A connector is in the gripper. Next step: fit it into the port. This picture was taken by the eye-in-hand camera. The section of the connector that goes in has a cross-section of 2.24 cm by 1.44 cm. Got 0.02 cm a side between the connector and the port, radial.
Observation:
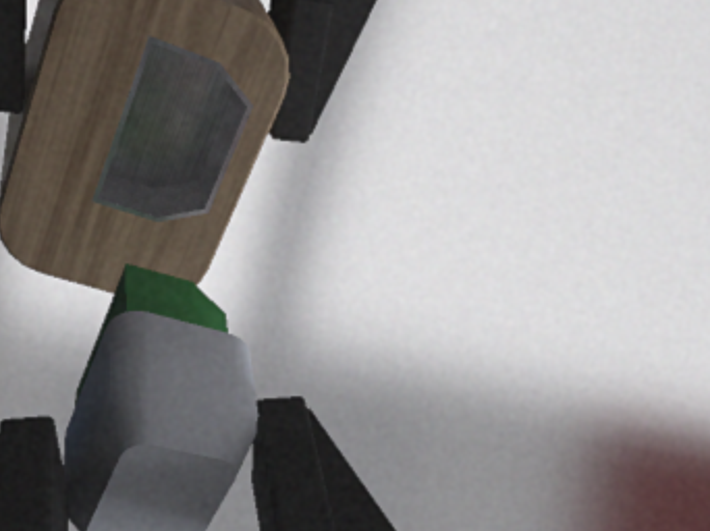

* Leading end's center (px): (152, 343)
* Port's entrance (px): (175, 142)
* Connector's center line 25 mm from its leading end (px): (158, 486)
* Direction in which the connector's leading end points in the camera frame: [-0.10, -0.71, 0.70]
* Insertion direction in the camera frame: [-0.15, -0.62, 0.77]
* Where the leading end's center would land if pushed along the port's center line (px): (142, 259)
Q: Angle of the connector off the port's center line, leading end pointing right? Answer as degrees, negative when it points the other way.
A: 3.2
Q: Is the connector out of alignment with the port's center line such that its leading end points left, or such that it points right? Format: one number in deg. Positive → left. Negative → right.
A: -3.2
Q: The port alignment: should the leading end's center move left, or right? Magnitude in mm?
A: Right, 7.3 mm
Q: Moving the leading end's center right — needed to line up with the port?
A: Yes
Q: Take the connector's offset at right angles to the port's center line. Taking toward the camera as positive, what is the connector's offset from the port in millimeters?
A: -17.2 mm
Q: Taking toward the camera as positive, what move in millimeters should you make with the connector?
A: 17.2 mm
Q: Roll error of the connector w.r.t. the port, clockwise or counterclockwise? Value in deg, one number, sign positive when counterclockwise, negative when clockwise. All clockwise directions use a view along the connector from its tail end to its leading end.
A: 1.2
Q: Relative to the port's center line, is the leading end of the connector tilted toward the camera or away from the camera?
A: Toward
